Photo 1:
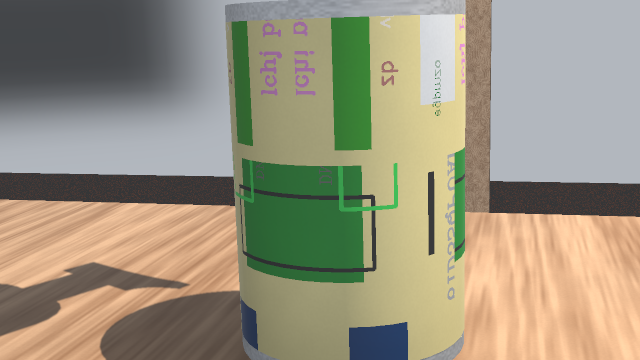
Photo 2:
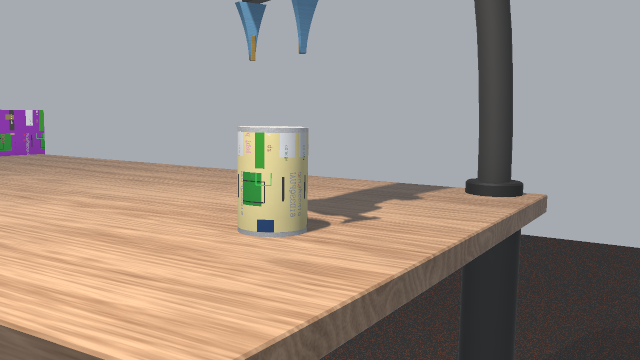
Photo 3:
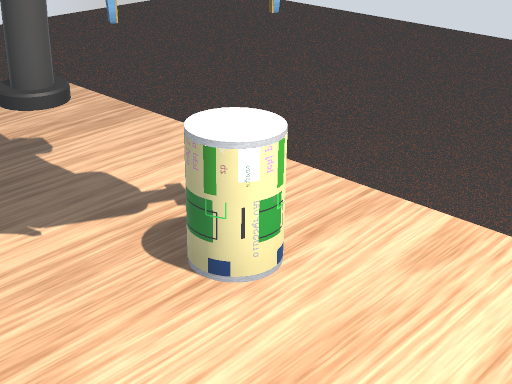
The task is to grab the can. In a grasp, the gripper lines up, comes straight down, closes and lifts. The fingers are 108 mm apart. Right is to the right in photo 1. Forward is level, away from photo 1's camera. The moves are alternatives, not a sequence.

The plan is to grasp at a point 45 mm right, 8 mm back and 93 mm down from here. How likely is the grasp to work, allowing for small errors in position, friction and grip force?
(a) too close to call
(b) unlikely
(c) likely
a

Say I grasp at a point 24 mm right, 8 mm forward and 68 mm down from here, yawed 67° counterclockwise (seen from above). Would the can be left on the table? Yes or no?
Yes

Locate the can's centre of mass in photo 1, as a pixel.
[348, 175]

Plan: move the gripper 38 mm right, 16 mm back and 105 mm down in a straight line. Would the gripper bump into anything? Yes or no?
No

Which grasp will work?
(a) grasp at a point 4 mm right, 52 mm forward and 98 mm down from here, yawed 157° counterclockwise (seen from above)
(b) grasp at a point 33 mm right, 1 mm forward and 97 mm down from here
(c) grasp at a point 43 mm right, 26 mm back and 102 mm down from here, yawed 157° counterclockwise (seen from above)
(b)

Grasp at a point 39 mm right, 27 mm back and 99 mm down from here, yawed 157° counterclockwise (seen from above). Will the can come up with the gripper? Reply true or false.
false

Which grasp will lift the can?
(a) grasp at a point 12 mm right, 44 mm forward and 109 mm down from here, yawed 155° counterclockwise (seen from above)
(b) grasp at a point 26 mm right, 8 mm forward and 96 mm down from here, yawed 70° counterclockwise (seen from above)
(b)

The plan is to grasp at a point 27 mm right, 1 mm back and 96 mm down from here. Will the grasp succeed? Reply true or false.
true

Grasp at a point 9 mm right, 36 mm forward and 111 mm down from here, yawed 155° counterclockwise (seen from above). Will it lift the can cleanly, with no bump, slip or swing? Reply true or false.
false

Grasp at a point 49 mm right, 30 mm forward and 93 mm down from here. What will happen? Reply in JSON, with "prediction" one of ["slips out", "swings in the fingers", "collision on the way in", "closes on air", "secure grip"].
{"prediction": "collision on the way in"}
